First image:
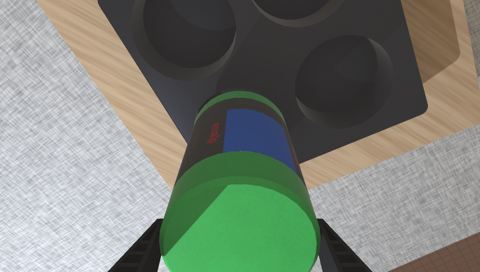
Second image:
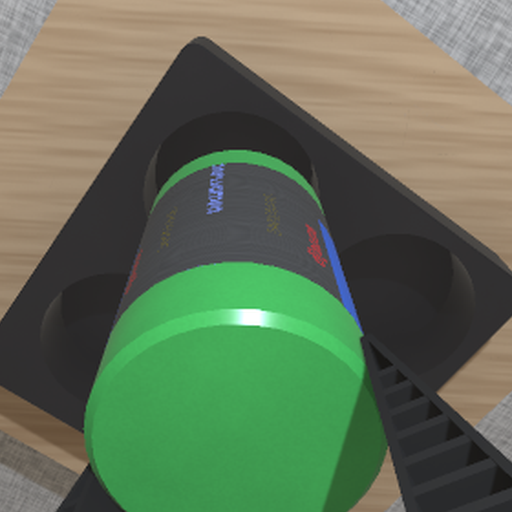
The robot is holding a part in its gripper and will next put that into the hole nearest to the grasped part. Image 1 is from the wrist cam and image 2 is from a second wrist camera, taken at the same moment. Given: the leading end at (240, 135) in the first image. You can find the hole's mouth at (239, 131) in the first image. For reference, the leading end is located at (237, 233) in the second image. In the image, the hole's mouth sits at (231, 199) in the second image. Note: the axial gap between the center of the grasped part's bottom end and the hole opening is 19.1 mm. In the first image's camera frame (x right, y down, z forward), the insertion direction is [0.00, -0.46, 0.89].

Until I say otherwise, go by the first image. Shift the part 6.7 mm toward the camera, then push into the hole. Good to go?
Not yet. That move goes the wrong way. Tilt the part's tail end 3.1° away from the camera, pivoting on its leading end. Shift the part 6.7 mm away from the camera. Then guide it straight in.
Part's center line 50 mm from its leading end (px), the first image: (240, 174)
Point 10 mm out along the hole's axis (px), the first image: (239, 137)
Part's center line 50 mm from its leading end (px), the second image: (236, 306)
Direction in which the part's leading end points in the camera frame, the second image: [0.00, -0.41, 0.91]
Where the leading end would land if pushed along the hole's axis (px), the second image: (238, 215)
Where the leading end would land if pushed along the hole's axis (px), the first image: (240, 122)
